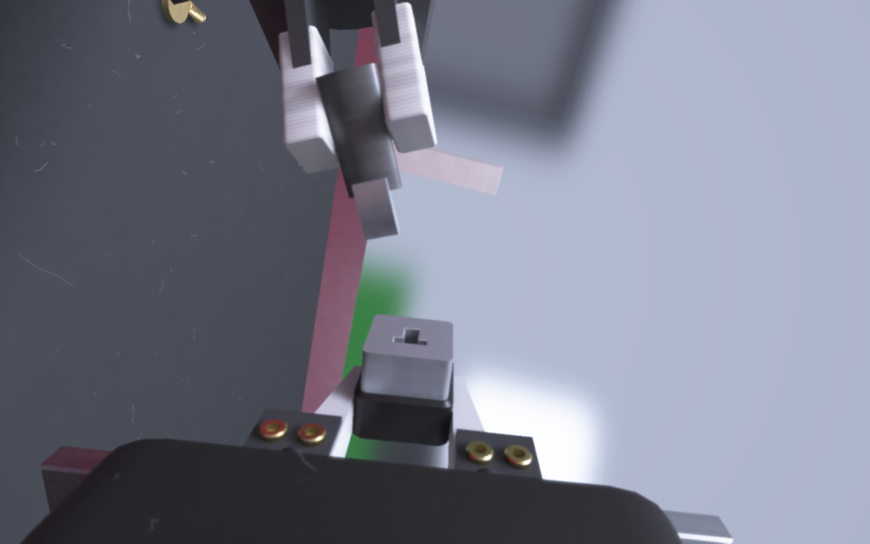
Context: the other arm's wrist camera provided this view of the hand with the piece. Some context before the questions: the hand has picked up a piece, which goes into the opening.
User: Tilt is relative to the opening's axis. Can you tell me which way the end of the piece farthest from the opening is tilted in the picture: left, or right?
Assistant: Left
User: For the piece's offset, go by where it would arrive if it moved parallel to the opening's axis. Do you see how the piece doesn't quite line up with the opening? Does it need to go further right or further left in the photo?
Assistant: It needs to go further right.
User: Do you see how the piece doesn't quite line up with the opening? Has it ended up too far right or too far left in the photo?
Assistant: It's ended up too far left.
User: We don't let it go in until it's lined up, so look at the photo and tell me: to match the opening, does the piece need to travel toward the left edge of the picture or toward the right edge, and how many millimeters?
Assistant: Toward the right edge, 8.2 mm
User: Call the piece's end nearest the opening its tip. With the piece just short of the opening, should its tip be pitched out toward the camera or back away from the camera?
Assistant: Back away from the camera
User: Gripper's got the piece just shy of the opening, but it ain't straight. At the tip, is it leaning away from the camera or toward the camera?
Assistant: Toward
